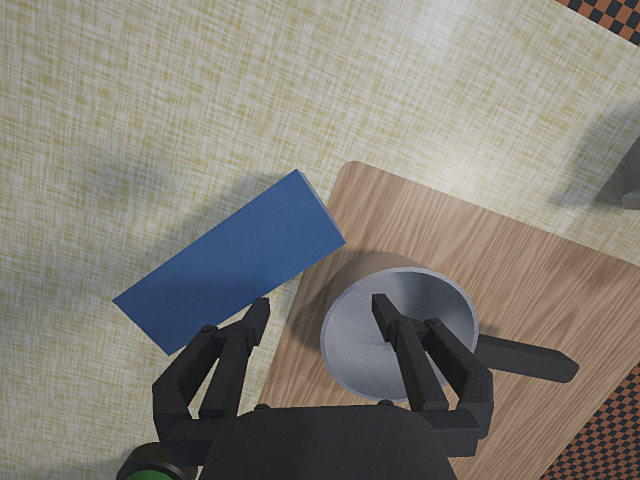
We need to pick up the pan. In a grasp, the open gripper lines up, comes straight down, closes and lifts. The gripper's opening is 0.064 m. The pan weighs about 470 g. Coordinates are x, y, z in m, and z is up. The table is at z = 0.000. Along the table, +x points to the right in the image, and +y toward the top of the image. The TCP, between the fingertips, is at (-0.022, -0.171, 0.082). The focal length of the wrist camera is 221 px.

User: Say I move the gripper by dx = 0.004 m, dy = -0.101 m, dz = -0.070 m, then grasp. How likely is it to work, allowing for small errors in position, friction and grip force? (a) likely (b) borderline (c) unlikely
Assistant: c

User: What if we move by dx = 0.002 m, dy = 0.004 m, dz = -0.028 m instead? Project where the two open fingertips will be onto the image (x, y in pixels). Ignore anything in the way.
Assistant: (279, 280) and (365, 277)

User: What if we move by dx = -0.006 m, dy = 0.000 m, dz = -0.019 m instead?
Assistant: (266, 290) and (356, 288)

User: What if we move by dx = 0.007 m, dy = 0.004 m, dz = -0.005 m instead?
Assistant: (282, 296) and (380, 292)

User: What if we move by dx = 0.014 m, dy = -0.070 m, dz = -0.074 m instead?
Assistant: (301, 327) and (363, 325)

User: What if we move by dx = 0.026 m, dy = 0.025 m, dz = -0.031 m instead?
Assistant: (311, 251) and (398, 249)

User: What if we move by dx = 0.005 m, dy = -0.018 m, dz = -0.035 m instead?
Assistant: (286, 301) and (366, 299)

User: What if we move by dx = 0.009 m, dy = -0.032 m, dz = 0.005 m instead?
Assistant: (285, 353) and (384, 350)

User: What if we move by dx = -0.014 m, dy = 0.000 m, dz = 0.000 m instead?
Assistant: (248, 305) and (349, 302)
